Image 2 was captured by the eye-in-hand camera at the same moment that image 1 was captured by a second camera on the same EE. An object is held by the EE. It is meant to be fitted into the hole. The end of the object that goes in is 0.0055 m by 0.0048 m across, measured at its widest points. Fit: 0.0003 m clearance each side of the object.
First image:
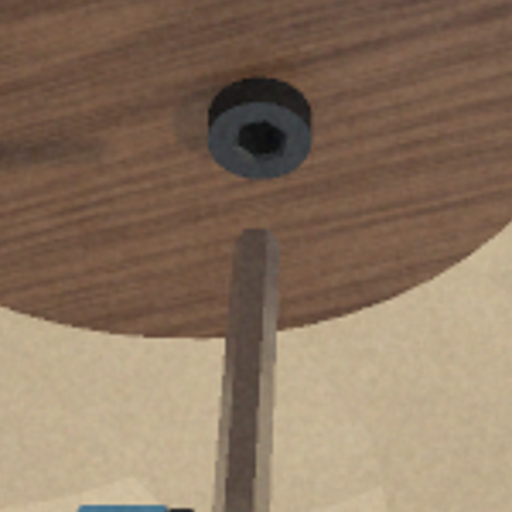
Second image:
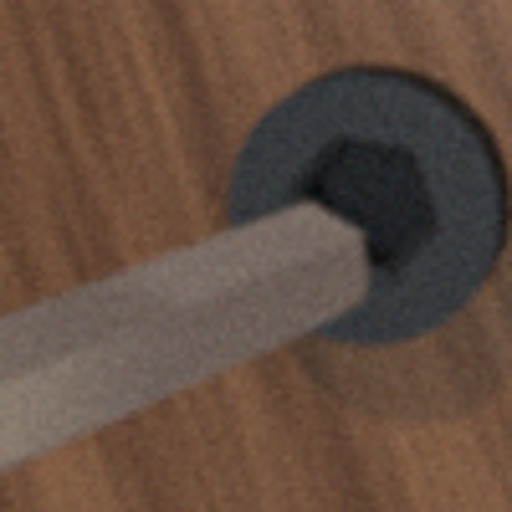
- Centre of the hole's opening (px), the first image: [259, 141]
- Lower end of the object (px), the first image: [257, 243]
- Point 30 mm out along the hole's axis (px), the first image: [254, 324]
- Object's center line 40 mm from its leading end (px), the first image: [242, 476]
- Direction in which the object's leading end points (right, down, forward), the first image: [-0.02, -0.58, 0.81]
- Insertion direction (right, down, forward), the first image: [-0.02, -0.74, 0.67]
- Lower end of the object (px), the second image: [315, 263]
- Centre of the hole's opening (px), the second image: [362, 209]
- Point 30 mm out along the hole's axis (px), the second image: [248, 312]
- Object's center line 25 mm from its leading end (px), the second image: [67, 367]
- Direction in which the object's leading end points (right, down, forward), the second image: [0.52, -0.02, 0.85]
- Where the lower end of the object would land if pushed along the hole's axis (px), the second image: [374, 209]
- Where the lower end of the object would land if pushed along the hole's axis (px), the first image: [259, 145]
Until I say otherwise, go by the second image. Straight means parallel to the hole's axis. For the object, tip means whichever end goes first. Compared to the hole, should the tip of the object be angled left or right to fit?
Left.
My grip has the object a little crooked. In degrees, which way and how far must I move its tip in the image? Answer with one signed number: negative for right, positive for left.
12.1°
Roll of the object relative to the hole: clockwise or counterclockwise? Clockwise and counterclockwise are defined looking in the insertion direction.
Clockwise
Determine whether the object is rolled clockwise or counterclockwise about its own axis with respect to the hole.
Clockwise
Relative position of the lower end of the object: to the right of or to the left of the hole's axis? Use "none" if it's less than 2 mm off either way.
none
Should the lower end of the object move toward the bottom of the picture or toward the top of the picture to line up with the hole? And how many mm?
0.0 mm
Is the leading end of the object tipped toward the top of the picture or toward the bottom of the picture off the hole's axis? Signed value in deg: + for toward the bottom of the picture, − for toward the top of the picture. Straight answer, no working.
-1.0
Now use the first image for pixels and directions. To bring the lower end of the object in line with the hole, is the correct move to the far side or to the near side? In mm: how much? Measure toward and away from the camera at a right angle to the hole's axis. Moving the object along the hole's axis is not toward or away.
Near side, 0.6 mm
